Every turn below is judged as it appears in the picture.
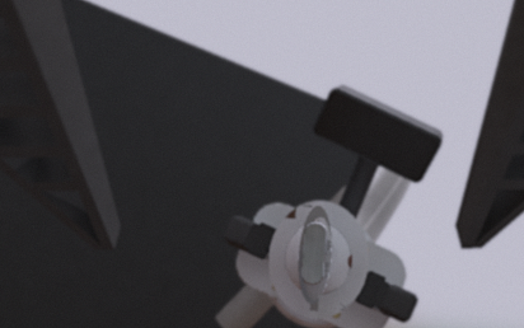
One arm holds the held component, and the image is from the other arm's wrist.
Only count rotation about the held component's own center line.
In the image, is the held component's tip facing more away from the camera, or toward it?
toward

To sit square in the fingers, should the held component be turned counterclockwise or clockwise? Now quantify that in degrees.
20° clockwise
